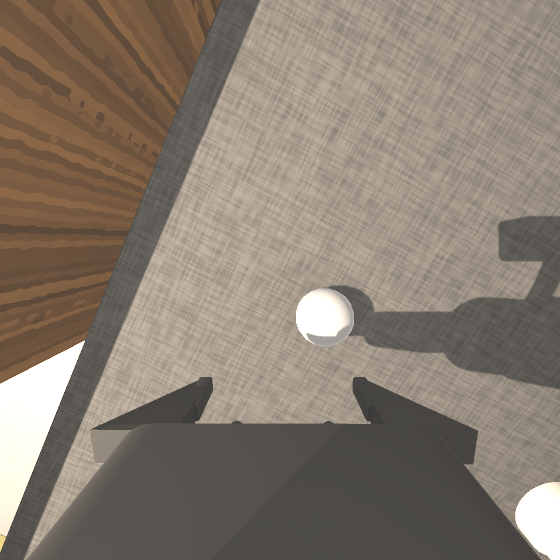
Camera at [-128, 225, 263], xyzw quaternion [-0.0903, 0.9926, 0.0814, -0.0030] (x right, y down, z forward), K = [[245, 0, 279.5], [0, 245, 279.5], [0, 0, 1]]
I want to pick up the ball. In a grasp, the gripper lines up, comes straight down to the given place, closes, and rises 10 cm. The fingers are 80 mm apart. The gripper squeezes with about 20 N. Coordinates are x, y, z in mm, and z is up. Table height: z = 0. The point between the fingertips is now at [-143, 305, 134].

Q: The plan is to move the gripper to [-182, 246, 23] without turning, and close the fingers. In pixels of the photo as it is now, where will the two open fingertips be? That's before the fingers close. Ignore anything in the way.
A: [291, 271] and [372, 271]

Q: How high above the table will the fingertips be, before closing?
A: 23 mm

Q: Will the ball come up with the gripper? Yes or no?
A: No

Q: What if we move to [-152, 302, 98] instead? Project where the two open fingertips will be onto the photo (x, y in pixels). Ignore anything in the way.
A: [239, 353] and [351, 353]

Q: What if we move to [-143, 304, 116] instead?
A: [220, 366] and [344, 367]

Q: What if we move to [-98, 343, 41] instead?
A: [187, 355] and [270, 355]

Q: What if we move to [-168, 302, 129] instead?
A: [256, 381] and [391, 381]

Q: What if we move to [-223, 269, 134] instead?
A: [363, 349] and [507, 349]

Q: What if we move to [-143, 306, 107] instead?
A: [223, 362] and [341, 362]

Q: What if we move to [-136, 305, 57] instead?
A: [229, 332] and [319, 332]

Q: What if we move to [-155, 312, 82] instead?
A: [245, 356] and [347, 356]
